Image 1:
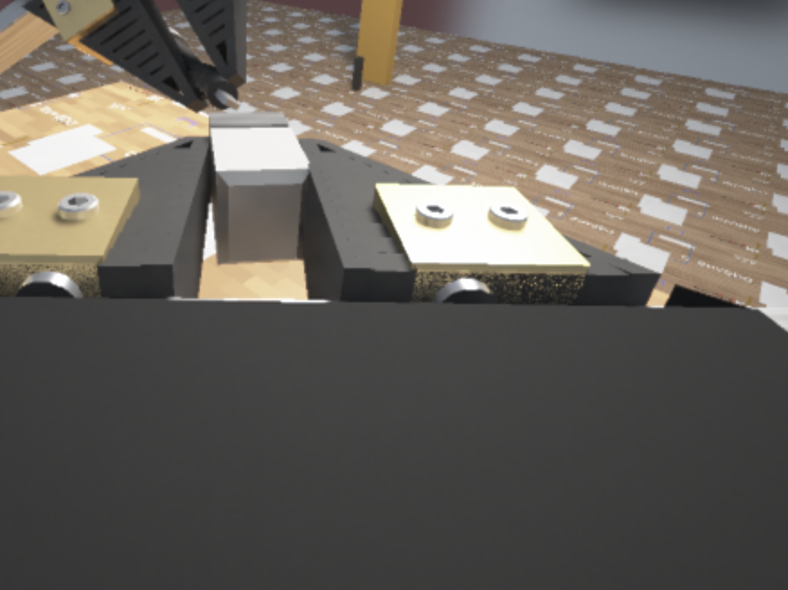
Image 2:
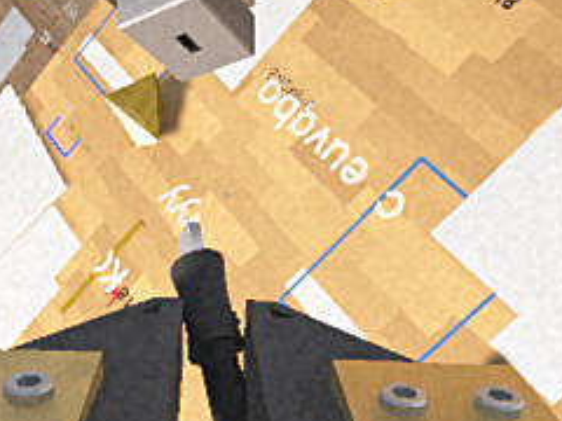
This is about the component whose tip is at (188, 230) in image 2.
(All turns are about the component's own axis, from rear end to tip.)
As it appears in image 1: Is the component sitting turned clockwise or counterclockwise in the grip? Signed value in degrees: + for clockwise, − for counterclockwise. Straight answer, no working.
-22
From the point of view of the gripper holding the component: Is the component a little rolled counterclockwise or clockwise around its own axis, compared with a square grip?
Clockwise
